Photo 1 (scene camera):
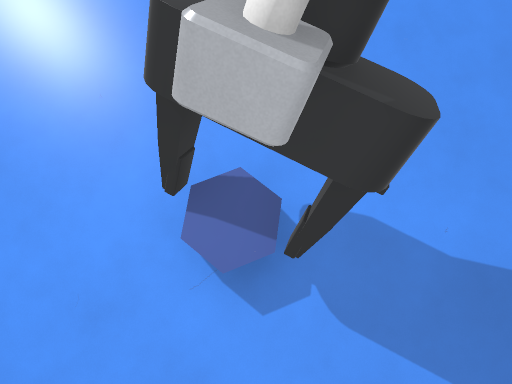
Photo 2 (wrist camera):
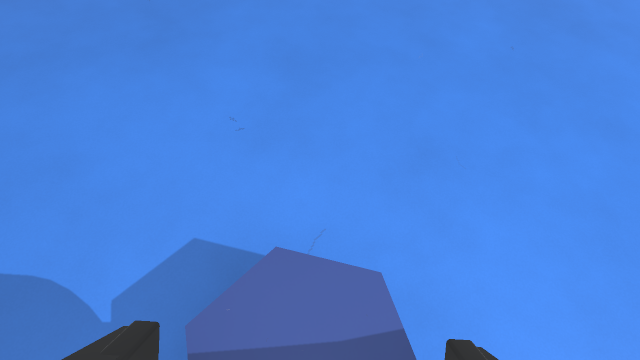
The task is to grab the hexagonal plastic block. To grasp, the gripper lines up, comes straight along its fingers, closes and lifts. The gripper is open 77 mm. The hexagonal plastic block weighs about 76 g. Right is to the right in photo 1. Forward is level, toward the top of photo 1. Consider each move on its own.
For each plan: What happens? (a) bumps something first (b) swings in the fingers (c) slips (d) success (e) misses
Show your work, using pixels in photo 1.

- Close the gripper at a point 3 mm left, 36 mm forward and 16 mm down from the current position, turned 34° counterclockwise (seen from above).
Open fingertips: (177, 175) and (284, 163)
Their height above the table: 12 mm
Way in: clear.
The fingers overlap it by 3 mm from their tips.
They meet a corner or a slope.
That's too steep for friction to hold.
Answer: c

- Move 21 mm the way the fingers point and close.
Open fingertips: (176, 211) and (275, 263)
Their height above the table: 12 mm
Way in: clear.
The fingers overlap it by 25 mm from their tips.
Width at the pads: 68 mm
Once gripped, the pads press on it head-on.
Weight: about 76 g
Center of mass: (233, 220)
The pads can hold that.
Answer: d
